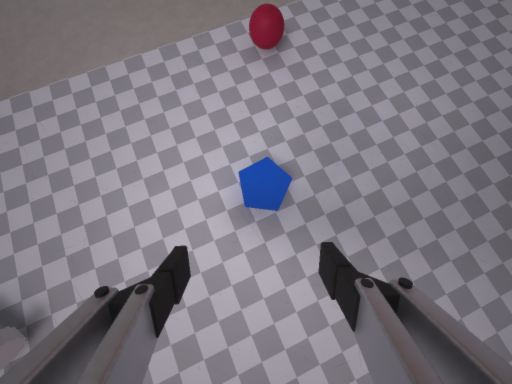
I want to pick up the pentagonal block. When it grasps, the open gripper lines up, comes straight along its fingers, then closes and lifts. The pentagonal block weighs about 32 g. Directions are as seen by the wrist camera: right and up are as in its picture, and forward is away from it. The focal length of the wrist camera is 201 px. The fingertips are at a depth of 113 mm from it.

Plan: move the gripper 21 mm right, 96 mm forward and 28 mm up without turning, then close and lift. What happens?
It's held firmly, and lifts cleanly.

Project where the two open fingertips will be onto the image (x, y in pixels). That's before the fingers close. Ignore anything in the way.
(240, 202) and (310, 200)

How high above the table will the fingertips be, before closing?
10 mm

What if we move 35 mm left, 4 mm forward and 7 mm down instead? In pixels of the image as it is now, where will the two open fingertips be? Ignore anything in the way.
(132, 270) and (258, 266)

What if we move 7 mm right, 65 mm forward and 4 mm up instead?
(222, 231) and (304, 229)
